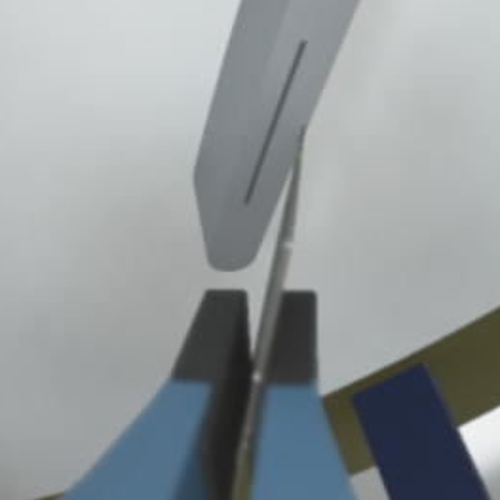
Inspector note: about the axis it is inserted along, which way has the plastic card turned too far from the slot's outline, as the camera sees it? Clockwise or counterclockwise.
counterclockwise
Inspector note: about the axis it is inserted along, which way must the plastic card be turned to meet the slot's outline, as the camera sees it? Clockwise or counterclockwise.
clockwise
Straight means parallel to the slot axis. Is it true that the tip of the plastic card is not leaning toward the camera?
Yes
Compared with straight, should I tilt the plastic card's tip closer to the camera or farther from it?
Closer to the camera.
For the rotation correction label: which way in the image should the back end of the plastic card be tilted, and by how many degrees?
Right, 8°
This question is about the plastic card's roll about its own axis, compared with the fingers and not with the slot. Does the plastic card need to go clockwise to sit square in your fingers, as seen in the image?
No
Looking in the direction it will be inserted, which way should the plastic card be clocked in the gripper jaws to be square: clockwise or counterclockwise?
Counterclockwise
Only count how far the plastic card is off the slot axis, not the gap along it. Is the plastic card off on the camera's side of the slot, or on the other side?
the other side
